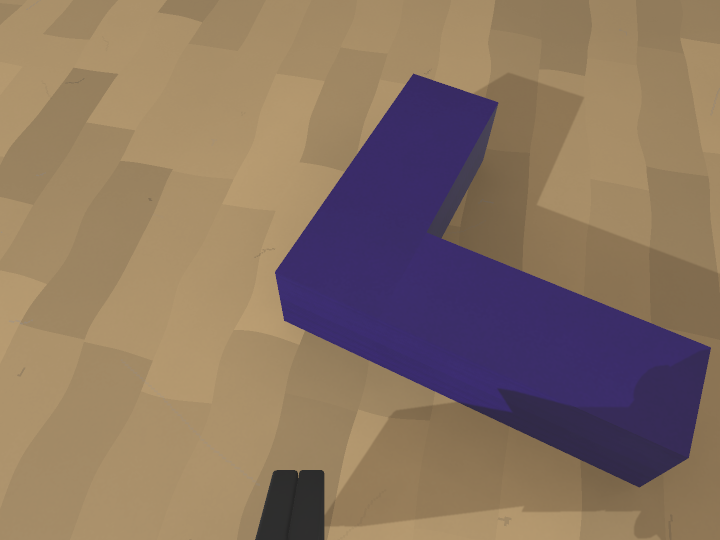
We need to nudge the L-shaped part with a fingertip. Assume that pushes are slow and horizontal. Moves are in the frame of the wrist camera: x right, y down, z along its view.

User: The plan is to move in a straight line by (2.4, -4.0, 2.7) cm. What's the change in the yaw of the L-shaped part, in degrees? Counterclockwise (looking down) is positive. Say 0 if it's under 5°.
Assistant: -8
